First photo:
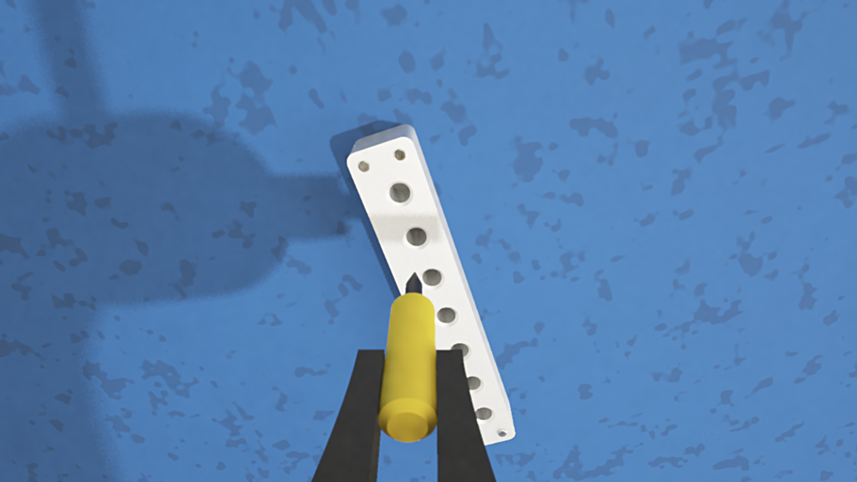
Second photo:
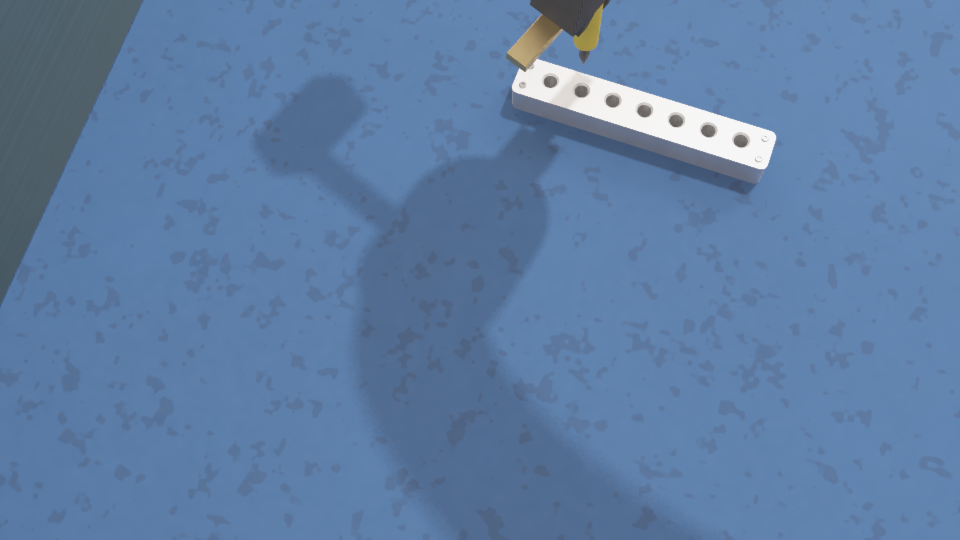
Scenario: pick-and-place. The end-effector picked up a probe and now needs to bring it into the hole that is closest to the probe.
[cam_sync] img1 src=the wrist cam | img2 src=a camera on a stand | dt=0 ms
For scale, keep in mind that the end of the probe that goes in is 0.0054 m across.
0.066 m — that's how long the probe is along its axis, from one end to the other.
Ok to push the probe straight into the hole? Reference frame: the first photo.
No. Shift the probe 1.1 mm further from the camera. Then slide it straight in.
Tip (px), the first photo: [414, 272]
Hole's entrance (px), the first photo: [416, 238]
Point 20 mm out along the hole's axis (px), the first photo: [415, 264]
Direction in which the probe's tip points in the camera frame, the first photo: [0.00, -0.44, 0.90]
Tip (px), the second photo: [583, 63]
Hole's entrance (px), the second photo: [581, 90]
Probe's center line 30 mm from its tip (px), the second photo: [586, 32]
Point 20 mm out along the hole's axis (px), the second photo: [583, 71]
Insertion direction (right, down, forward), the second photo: [0.03, 0.35, 0.94]
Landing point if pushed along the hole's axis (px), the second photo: [580, 89]
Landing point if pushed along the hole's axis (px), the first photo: [416, 235]

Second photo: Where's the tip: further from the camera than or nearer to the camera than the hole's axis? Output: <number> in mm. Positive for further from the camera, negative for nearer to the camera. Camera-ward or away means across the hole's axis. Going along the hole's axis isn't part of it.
0.6
